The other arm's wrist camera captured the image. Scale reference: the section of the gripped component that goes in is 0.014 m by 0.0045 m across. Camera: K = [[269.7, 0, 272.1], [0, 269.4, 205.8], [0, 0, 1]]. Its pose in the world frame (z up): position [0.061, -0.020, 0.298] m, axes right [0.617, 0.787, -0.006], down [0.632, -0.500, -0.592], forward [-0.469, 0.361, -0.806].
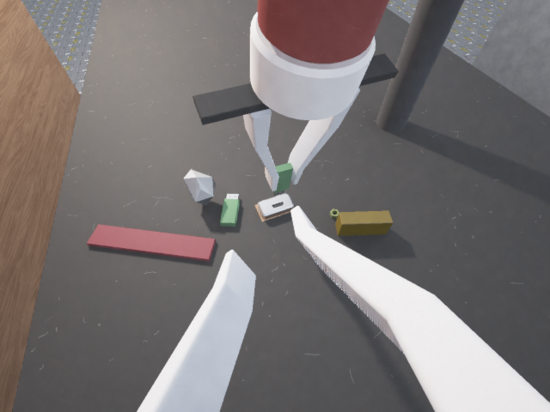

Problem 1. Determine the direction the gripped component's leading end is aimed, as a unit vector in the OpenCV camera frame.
[-0.08, 0.53, 0.85]
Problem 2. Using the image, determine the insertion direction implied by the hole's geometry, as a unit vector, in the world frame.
[-0.10, 0.03, -0.99]
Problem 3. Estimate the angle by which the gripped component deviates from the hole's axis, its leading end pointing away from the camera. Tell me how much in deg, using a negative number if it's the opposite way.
-1.3
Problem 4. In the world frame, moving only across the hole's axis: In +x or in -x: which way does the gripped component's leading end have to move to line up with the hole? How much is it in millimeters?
0 mm
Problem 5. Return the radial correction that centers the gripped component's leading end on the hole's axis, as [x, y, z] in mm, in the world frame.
[-0.2, -0.1, 0.0]
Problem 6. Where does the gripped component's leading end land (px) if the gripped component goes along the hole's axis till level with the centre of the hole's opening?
[278, 205]
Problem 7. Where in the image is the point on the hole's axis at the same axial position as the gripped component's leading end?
[279, 193]
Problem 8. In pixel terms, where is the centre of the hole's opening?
[278, 204]
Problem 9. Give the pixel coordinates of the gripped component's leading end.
[279, 193]
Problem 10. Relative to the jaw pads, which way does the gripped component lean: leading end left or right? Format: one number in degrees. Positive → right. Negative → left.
-2.7
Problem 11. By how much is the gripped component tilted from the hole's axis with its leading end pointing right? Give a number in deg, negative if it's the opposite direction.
-2.4
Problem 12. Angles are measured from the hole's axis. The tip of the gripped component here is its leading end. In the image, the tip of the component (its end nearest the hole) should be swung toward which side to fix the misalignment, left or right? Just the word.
right
